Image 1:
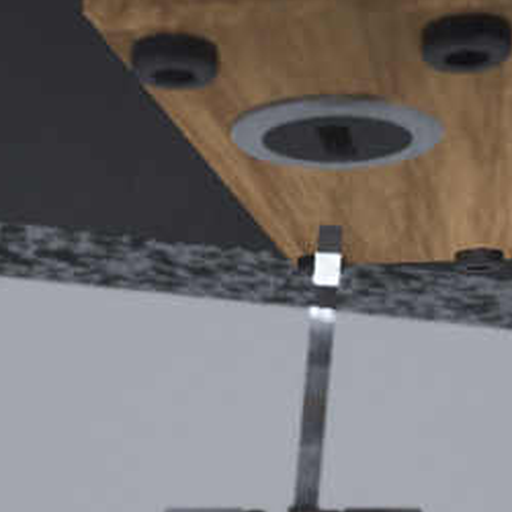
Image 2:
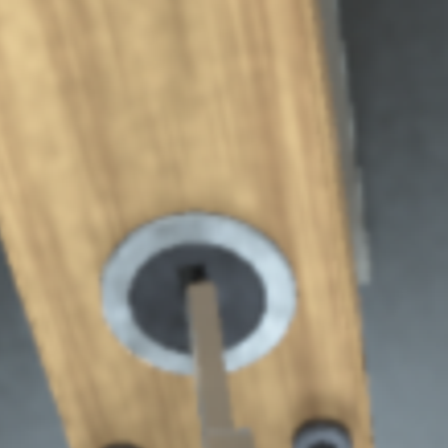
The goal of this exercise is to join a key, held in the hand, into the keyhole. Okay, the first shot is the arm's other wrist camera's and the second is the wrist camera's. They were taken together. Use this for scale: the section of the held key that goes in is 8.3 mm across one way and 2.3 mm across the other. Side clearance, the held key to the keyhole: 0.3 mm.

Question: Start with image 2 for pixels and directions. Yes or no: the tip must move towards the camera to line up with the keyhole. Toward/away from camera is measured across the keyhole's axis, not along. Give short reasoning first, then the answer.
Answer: Image 2: tip at (199, 302), keyhole at (197, 300)
Image 1: tip at (330, 228), keyhole at (337, 140)
Let g be the gap along the axis, d the offset away from image 2's camera, and s the offset to the right in image 2
s ≈ 0.2 mm
In image 2 it looks 0.2 mm out along the axis: 0.58 g + 0.81 d = 0.2
In image 1 it looks 8.2 mm out along the axis: 0.96 g - 0.29 d - 0.02 s = 8.2
Solving: g = 7.1 mm, d = -4.8 mm
=> No
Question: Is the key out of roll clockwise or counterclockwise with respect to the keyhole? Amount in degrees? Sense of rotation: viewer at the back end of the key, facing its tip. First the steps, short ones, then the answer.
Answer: Across its tip, its midline runs from (187, 302) to (212, 301)
Matched to the keyhole, that would run from (187, 304) to (211, 300)
So it's rolled about 9° clockwise
=> Clockwise, 9°
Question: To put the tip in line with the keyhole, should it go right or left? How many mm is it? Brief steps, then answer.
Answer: Tip at (199, 302), keyhole at (197, 300)
Gap along the axis ≈ 7.1 mm
Pushed straight in, it lands at (201, 260)
Its miss has a component of 2.2 px right
Scale that way ≈ 9.99 px/mm
Offset = 2.2 / 9.99 = 0.2 mm
=> Left, 0.2 mm
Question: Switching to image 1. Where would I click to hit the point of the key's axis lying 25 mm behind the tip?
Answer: (307, 480)
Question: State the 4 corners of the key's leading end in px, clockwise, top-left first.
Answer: (319, 224), (343, 226), (342, 231), (318, 229)
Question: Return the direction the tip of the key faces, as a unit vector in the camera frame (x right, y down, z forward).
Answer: [0.09, -1.00, -0.03]
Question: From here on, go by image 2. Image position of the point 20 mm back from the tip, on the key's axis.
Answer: (216, 434)
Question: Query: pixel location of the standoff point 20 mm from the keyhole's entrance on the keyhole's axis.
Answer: (193, 427)
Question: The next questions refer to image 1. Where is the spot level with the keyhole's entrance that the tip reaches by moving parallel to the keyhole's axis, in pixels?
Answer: (330, 155)
